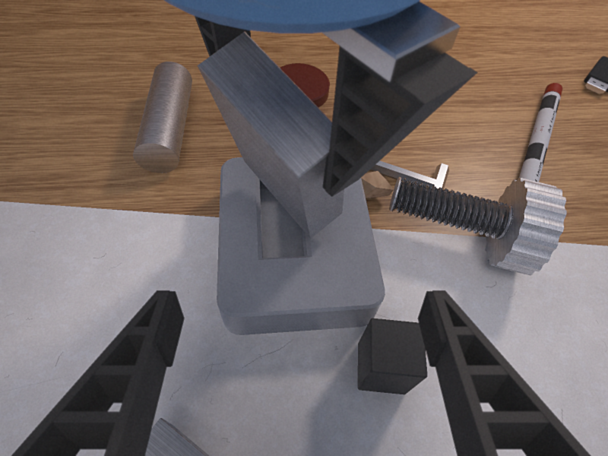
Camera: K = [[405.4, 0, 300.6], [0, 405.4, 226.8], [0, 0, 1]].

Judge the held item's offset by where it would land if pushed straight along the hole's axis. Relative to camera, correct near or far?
Near

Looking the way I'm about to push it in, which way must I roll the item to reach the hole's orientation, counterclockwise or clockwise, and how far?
Clockwise, 34°.

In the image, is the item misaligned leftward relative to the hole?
No

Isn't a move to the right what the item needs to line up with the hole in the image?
No

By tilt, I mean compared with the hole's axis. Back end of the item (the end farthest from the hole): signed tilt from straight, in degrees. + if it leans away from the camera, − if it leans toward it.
-18°

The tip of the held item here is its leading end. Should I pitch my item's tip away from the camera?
No.

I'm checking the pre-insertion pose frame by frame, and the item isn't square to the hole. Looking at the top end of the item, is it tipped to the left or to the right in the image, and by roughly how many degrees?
To the left, about 6°
